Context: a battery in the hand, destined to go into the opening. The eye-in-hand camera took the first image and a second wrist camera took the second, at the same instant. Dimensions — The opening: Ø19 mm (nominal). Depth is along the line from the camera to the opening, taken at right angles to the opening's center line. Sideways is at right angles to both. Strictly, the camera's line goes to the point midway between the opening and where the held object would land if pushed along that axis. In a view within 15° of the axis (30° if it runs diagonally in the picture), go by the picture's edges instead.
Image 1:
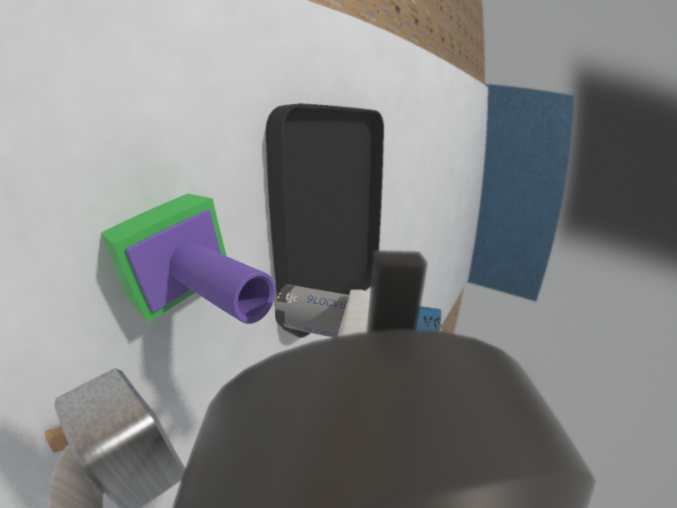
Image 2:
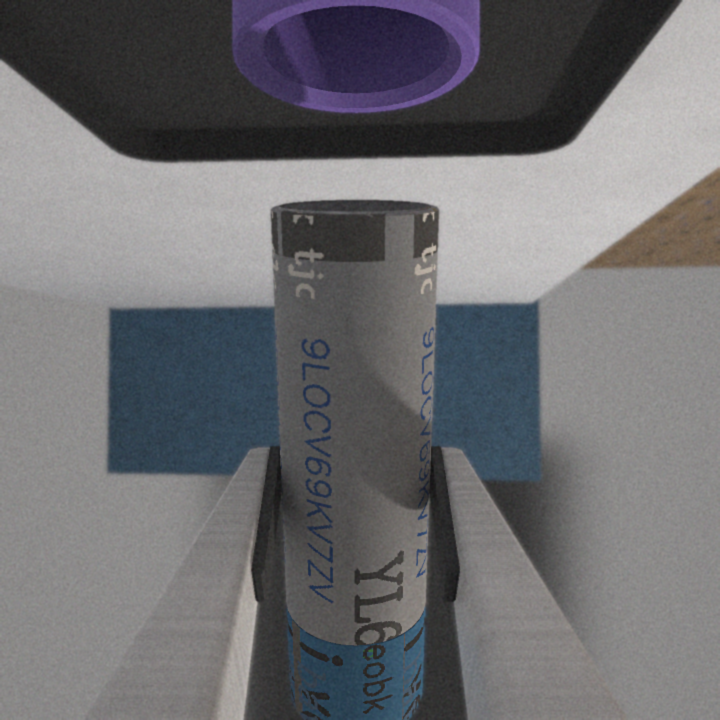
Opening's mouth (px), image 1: x=256, y=298
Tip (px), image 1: x=283, y=305
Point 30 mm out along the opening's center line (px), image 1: x=306, y=323
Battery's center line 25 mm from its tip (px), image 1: x=339, y=316
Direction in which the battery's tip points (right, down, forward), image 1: [-0.96, -0.13, 0.25]
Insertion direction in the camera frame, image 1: [-0.81, -0.23, 0.54]
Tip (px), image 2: x=354, y=204
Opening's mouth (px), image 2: x=356, y=65
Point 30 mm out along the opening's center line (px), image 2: x=356, y=357
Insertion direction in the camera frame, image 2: [0.00, -1.00, 0.04]
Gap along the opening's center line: 13 mm
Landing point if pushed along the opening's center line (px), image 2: x=354, y=84
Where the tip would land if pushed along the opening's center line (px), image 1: x=263, y=295
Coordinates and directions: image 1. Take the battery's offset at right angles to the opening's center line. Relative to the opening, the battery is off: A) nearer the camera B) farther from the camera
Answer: B
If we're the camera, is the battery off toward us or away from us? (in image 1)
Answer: away from us
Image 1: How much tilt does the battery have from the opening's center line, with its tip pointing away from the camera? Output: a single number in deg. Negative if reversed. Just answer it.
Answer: -15
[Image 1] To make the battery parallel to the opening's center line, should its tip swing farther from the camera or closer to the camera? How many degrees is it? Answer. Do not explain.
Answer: 15° farther
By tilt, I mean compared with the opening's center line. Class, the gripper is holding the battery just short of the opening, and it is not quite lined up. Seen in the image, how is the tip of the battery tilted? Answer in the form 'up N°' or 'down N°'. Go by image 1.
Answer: down 13°
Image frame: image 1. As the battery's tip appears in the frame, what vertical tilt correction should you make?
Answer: Tip tilted up
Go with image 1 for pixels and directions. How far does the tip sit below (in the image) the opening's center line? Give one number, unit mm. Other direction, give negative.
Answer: -3
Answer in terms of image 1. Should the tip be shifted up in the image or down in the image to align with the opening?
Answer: Down
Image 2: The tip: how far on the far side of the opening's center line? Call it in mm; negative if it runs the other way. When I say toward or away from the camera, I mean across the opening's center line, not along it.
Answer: 4
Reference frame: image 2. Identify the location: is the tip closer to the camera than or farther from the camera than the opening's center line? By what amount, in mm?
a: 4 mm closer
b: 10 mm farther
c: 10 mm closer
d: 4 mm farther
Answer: d
